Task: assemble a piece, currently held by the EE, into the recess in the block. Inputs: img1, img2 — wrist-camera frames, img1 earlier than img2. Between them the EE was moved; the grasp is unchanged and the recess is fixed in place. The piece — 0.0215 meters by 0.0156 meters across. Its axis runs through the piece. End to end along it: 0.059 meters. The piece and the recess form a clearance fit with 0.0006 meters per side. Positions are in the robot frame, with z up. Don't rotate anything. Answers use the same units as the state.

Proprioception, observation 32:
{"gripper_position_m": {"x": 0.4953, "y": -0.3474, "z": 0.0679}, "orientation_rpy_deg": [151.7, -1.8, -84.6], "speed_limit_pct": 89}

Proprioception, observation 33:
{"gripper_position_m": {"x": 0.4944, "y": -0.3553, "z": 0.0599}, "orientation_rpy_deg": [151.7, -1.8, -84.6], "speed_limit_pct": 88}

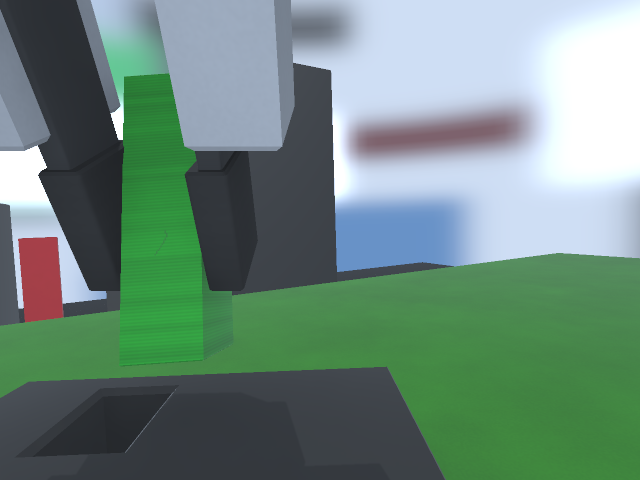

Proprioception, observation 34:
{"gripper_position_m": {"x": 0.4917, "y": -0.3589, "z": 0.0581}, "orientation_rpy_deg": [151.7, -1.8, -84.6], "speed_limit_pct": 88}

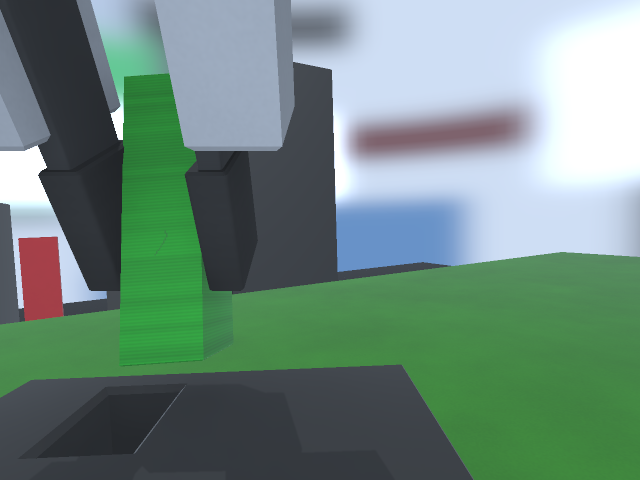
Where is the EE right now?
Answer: {"x": 0.4917, "y": -0.3589, "z": 0.0581}
